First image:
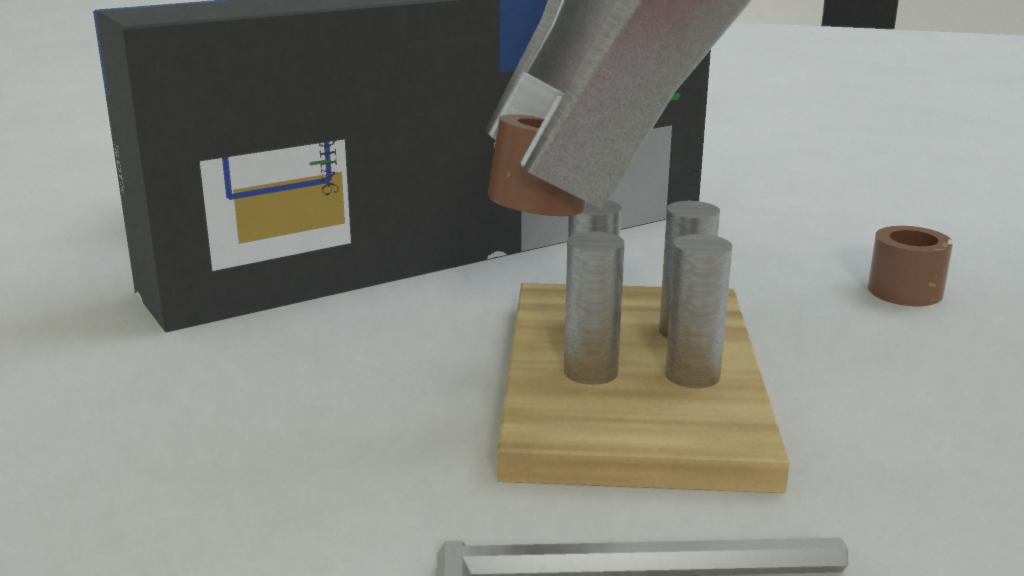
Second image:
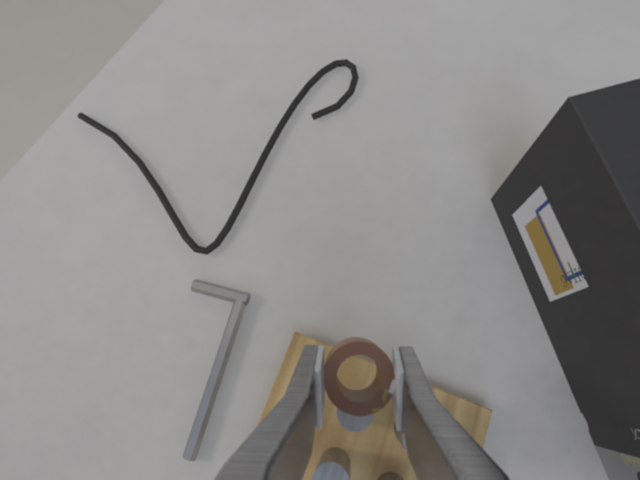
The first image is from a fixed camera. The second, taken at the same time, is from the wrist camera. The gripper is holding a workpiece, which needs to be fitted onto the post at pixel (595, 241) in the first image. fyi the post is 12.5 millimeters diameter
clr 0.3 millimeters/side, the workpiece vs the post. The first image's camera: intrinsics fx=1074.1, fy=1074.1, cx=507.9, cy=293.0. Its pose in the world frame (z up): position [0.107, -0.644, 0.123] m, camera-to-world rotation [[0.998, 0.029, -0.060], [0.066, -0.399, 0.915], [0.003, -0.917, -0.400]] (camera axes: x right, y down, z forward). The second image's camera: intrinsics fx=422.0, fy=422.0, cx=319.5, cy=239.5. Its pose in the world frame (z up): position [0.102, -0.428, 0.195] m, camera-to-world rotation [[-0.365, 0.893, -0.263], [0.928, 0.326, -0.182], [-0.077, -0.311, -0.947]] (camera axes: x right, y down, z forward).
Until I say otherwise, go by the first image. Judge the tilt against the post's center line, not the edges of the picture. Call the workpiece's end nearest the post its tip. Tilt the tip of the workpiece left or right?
Right
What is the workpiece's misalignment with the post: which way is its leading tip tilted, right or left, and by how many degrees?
Left, 8.1 degrees
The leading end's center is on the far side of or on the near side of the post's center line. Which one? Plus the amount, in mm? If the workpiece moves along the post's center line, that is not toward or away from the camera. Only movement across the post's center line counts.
Near side, 4.2 mm
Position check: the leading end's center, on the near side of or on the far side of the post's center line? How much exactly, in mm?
Near side, 4.2 mm
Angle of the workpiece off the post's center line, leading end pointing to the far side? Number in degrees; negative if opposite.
-6.0
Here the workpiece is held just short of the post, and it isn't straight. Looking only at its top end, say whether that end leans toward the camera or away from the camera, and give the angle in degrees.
Away from the camera, 6.0°
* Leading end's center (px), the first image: (536, 202)
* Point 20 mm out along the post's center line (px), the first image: (599, 152)
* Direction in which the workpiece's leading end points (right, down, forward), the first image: [-0.15, 0.94, 0.31]
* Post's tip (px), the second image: (355, 412)
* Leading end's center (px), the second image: (356, 369)
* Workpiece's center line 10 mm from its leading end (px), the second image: (358, 374)
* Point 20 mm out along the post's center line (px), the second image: (355, 417)
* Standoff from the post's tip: 10.0 mm
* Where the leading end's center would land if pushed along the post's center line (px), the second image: (356, 369)
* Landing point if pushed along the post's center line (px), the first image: (535, 246)
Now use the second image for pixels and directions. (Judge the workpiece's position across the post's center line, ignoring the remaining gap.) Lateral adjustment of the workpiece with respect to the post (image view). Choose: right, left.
Left
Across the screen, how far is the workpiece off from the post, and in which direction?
0.7 mm to the right
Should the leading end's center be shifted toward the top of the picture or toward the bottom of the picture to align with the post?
Down
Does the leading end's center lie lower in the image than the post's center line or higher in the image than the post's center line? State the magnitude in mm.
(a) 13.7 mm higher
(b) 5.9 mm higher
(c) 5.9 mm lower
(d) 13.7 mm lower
a
